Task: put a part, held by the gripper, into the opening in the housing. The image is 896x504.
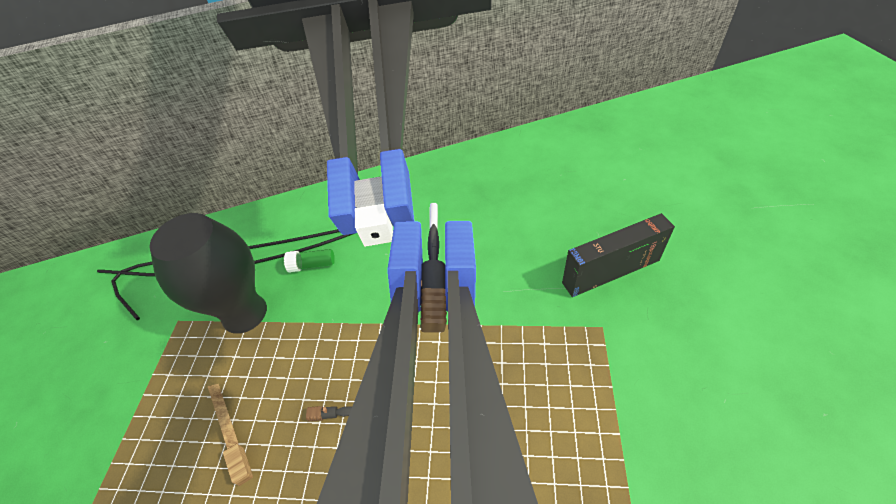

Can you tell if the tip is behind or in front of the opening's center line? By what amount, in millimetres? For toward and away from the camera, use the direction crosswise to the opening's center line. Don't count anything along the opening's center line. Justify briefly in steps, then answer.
Tip at (433, 205), opening at (375, 235)
Gap along the axis ≈ 0.6 mm
Pushed straight in, it lands at (433, 204)
Its miss has a component of 25.4 px toward the viewer
Scale that way ≈ 1.49 px/mm
Offset = 25.4 / 1.49 = 17.0 mm
Answer: in front, 17.0 mm
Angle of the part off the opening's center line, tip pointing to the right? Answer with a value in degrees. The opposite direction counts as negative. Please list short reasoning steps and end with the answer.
Tip at (433, 205)
30 mm back along its center line: (433, 277)
If it were straight, that would be at (443, 274)
The difference has a component of 9.9 px to the left
At about 2.9 px/mm, that's 9.9 / 2.9 = 3.4 mm
Its back end leans asin(3.4 / 30) = 7° that way, so its tip points to the right
Answer: +7
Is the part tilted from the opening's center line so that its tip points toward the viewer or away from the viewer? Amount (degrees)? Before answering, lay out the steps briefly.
Tip at (433, 205)
30 mm back along its center line: (433, 277)
If it were straight, that would be at (443, 274)
The difference has a component of 2.6 px away from the viewer
At about 1.4 px/mm, that's 2.6 / 1.4 = 1.9 mm
Its back end leans asin(1.9 / 30) = 4° that way, so its tip points toward the viewer
Answer: toward, 4°
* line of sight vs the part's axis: 56°
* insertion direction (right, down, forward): [-0.13, -0.83, 0.54]
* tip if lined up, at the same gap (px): (375, 236)
